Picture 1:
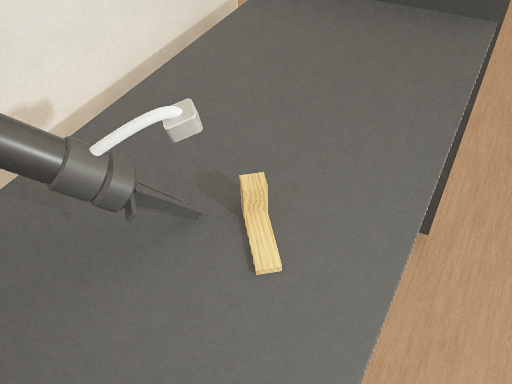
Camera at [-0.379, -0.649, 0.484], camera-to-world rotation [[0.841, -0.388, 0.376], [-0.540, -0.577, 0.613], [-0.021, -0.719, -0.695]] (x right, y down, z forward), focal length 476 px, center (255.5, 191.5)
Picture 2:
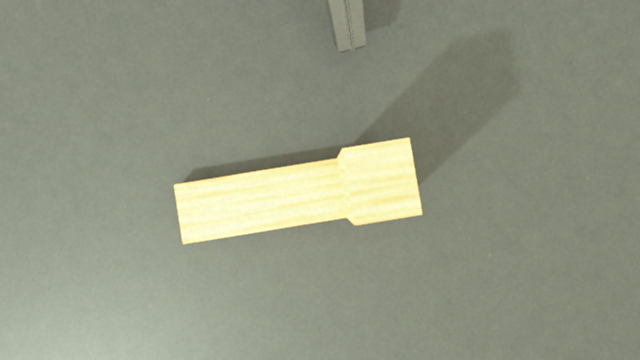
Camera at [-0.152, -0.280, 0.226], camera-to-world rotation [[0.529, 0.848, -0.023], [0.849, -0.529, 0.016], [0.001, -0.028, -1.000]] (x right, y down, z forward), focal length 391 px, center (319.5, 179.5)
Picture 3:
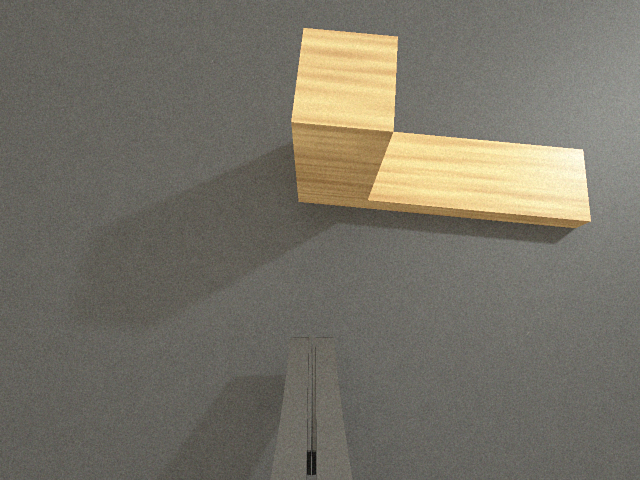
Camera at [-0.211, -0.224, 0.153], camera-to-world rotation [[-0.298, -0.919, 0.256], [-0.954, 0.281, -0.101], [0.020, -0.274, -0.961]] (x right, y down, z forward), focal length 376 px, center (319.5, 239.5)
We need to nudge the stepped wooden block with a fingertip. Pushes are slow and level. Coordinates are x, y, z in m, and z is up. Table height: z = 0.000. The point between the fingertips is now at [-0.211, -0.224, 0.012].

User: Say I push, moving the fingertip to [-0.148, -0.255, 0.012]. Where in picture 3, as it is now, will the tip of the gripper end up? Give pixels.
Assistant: [339, 171]

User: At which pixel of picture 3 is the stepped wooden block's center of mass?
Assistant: [388, 150]

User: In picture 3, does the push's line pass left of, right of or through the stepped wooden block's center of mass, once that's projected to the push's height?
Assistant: Left of it

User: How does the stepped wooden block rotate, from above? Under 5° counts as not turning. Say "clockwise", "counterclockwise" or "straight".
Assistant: clockwise
